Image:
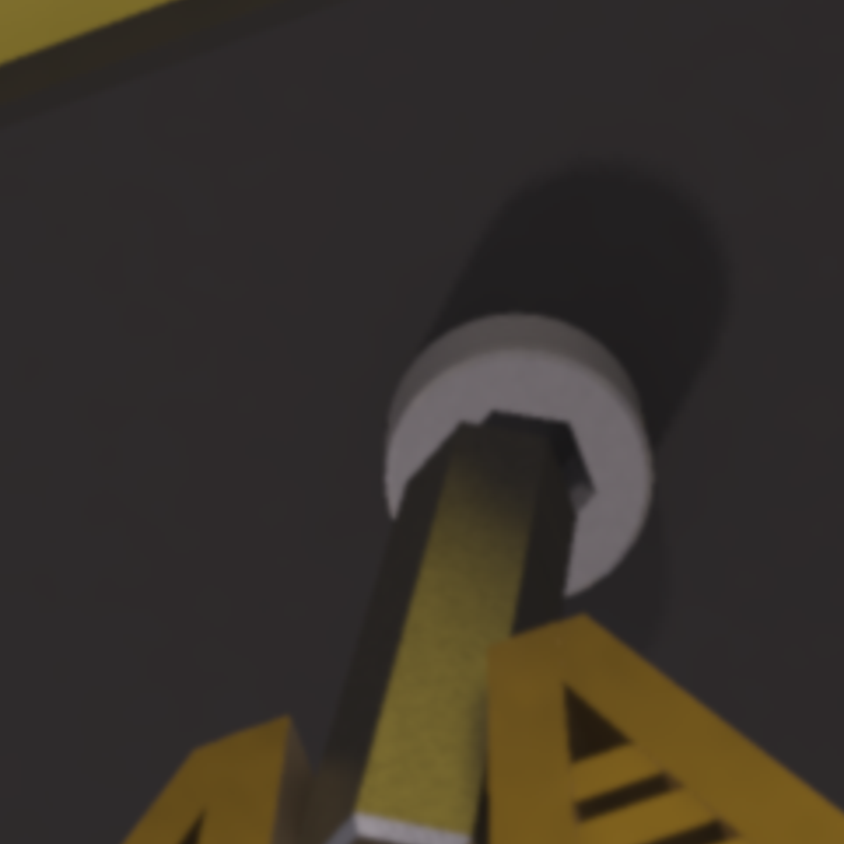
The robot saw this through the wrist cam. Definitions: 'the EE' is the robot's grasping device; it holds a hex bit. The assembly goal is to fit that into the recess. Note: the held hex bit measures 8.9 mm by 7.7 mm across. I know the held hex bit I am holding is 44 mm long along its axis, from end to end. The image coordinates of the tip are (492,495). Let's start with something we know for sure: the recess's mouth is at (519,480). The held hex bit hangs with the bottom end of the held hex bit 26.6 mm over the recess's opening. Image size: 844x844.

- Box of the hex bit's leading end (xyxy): [421, 429, 563, 561]
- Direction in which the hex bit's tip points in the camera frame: [0.11, -0.20, 0.97]
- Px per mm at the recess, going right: 16.8
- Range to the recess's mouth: 19.6 cm
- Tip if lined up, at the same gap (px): (534,648)
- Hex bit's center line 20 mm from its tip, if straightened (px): (501,642)
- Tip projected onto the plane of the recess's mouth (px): (483,347)

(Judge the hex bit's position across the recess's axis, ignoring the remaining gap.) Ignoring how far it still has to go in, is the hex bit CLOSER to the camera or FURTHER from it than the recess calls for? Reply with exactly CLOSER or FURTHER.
CLOSER

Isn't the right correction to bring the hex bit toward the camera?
No

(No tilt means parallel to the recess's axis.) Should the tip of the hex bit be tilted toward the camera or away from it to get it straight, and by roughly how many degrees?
Away from the camera, 2°

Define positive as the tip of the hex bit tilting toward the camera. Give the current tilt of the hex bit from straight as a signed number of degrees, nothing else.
2

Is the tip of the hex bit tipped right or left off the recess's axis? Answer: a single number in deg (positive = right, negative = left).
+6
